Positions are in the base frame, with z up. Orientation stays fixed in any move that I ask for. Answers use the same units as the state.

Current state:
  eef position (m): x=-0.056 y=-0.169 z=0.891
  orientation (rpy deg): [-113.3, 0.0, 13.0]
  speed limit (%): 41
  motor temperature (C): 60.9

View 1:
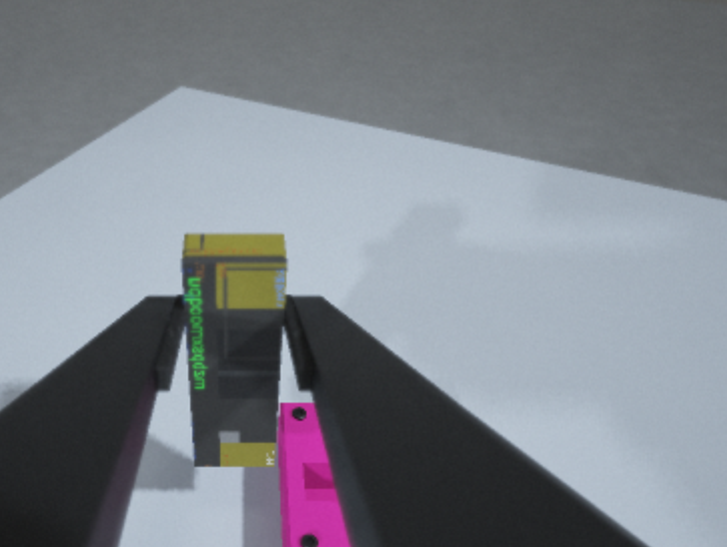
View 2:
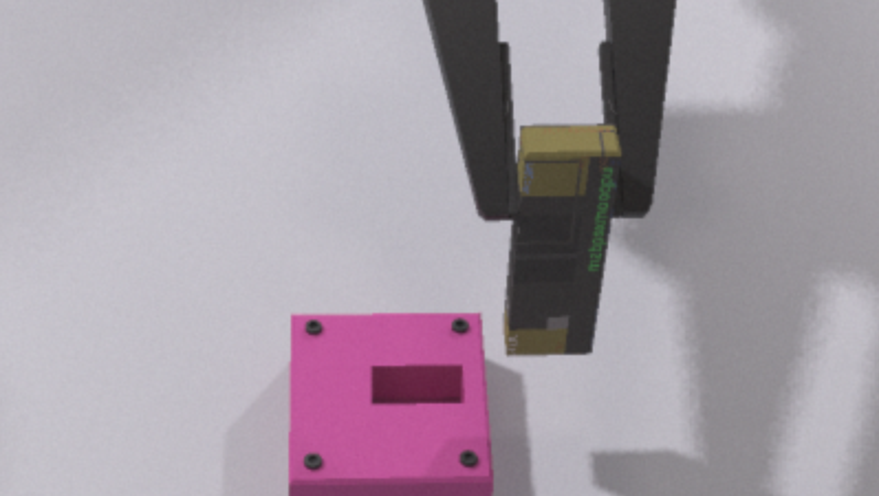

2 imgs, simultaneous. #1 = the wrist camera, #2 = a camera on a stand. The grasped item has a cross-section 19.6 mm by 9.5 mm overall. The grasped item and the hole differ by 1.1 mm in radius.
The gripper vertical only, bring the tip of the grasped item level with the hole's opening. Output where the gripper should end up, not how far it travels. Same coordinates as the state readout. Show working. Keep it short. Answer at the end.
Now at x=-0.056 y=-0.169 z=0.891
Move by x=0.000 y=0.000 z=-0.014
x: -0.056 + 0.000 = -0.056
y: -0.169 + 0.000 = -0.169
z: 0.891 - 0.014 = 0.877
So: x=-0.056 y=-0.169 z=0.877
